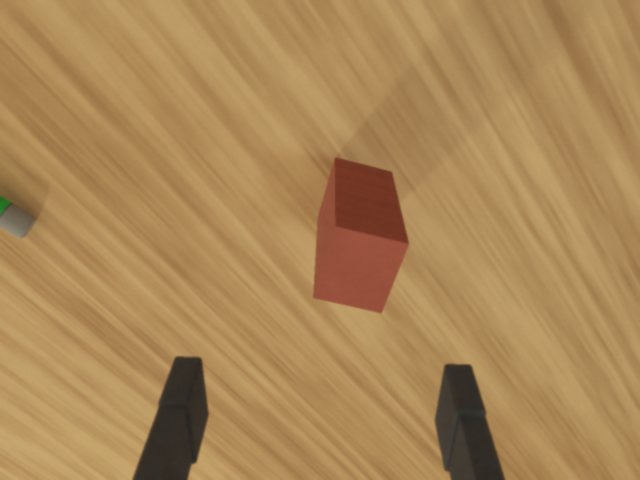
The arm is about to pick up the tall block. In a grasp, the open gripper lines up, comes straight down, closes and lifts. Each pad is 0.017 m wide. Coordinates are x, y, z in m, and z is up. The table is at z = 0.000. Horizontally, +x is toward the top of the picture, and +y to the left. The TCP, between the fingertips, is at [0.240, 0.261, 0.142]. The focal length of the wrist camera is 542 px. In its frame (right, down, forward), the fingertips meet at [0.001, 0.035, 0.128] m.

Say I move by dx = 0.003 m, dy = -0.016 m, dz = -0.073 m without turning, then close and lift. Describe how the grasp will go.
The fingers miss it, and close on air.
